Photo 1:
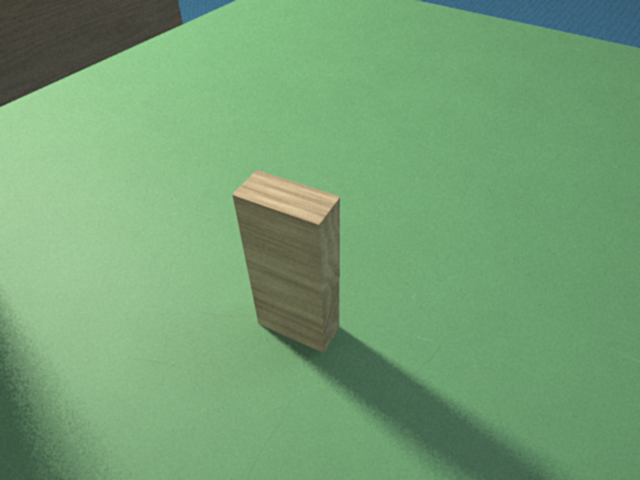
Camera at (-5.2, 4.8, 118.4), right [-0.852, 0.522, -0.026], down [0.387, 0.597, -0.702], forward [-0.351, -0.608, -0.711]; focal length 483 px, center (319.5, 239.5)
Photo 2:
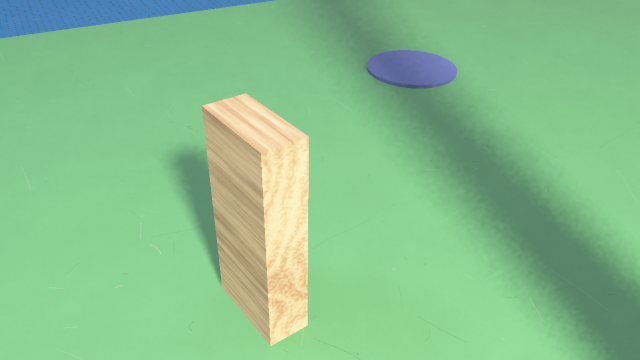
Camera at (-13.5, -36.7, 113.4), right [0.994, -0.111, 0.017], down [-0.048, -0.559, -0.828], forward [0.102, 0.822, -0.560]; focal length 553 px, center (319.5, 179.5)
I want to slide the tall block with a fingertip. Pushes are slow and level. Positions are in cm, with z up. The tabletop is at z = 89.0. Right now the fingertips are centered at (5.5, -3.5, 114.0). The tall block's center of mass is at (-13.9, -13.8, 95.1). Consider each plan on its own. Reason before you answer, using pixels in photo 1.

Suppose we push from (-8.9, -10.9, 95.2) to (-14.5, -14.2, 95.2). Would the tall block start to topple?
Center of mass: (293, 269)
Path: (240, 337) to (298, 260)
The push is 6.2 cm up, and the edge of the base is 1.2 cm past the center of mass.
Tipping takes table friction over about 0.2, and most tables have more.
Answer: Yes

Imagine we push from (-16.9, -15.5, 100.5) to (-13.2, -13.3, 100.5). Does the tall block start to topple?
Center of mass: (293, 269)
Path: (316, 172) to (279, 215)
The push is 11.5 cm up, and the edge of the base is 1.2 cm past the center of mass.
Tipping takes table friction over about 0.1, and most tables have more.
Answer: Yes
